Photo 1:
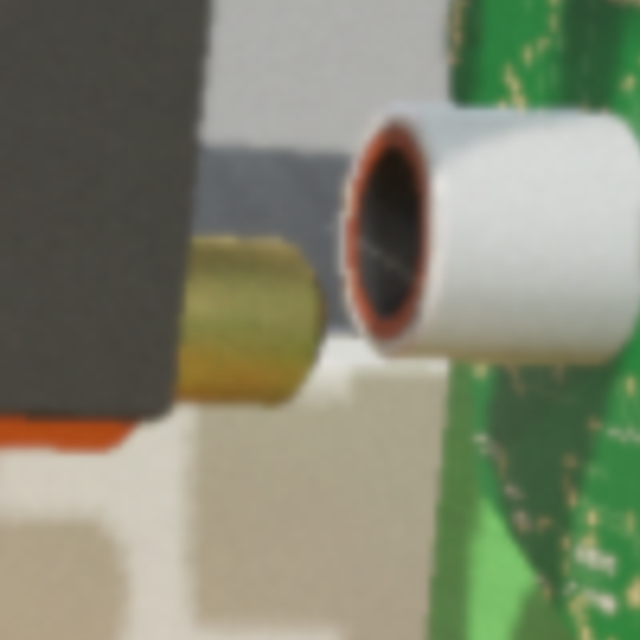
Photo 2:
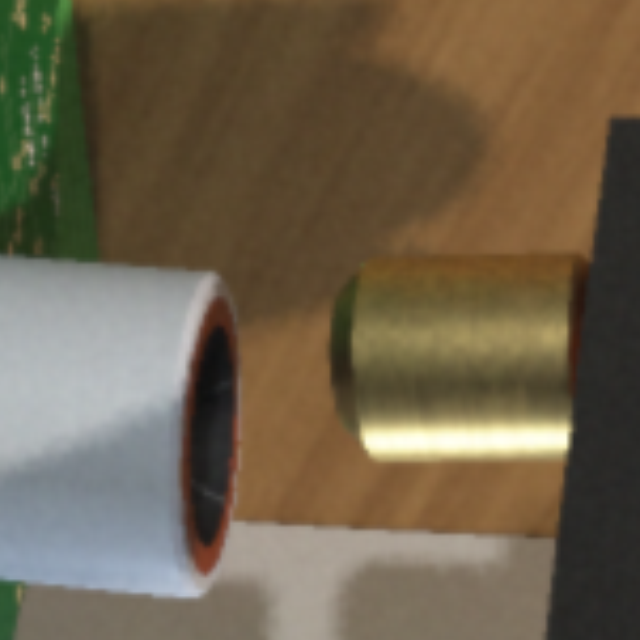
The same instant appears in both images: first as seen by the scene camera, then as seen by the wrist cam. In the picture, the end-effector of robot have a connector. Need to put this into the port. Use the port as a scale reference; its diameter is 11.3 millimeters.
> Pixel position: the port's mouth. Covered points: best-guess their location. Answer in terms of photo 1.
(388, 233)
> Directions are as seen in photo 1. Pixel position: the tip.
(298, 326)
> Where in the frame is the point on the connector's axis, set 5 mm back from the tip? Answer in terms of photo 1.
(230, 322)
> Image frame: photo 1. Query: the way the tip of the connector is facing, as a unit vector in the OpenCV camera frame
[0.87, -0.04, 0.48]
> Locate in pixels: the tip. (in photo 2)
(346, 359)
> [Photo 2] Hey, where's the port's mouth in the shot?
(212, 436)
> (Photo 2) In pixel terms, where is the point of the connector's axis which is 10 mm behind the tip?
(535, 356)
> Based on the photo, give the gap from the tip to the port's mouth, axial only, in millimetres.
6.1 mm
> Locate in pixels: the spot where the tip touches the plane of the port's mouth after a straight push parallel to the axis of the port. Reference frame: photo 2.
(233, 350)
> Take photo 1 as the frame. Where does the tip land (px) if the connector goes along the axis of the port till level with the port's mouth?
(384, 328)
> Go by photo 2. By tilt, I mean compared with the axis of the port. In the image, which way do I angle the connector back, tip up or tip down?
Tip up
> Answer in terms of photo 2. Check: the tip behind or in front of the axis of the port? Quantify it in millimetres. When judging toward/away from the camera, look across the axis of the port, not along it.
behind, 4.2 mm
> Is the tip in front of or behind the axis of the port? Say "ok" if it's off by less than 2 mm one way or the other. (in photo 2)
behind
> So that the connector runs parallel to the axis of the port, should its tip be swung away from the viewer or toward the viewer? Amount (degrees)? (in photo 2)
toward, 6.3 deg
